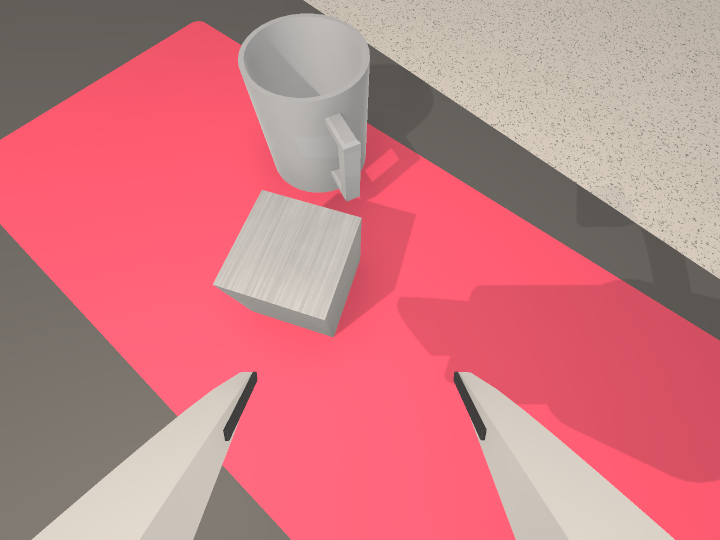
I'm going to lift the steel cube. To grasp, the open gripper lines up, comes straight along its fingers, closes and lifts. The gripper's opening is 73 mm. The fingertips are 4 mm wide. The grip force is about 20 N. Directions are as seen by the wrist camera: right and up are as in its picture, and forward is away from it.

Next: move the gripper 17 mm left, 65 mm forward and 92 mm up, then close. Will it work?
No

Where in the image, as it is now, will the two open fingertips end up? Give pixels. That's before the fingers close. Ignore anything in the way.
[267, 179] and [390, 180]

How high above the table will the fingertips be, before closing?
74 mm

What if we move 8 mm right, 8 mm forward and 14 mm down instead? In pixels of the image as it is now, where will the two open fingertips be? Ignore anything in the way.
[284, 402] and [467, 402]

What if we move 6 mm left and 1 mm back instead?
[241, 376] and [439, 376]

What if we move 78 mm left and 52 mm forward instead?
[148, 341] and [281, 341]

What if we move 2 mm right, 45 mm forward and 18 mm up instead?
[292, 311] and [431, 311]
